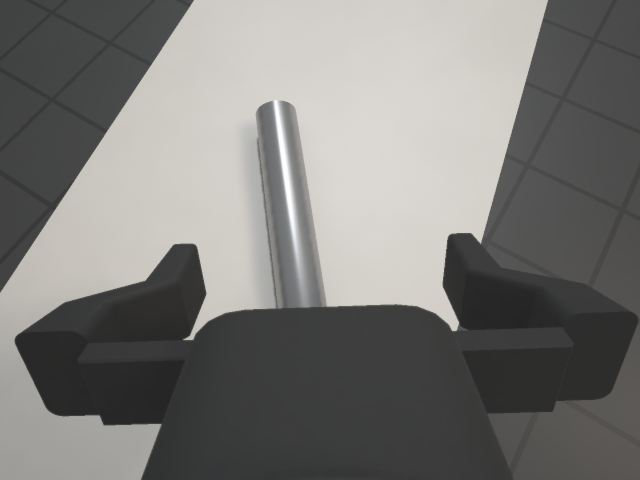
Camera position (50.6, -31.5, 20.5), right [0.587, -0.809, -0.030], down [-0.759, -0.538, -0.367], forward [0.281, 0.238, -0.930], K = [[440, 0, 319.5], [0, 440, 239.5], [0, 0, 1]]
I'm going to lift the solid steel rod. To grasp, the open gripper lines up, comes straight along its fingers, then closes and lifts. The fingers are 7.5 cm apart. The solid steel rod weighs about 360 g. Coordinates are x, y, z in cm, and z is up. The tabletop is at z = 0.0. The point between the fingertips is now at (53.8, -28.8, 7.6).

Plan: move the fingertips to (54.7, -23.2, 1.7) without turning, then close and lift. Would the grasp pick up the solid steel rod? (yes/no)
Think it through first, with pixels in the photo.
Open fingertips: (161, 228) and (320, 222)
Their height above the table: 1.7 cm
Way in: clear.
The fingers overlap it by 2.0 cm from their tips.
Width at the pads: 2.1 cm
Once gripped, the pads press on it head-on.
Weight: about 360 g
Center of mass: (290, 216)
The pads can hold that.
Answer: yes

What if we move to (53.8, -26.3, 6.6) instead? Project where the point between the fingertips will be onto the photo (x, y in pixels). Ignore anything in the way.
(263, 233)

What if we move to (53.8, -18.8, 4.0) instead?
(139, 165)

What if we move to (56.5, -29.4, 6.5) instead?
(382, 225)

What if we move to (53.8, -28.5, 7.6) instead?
(313, 260)
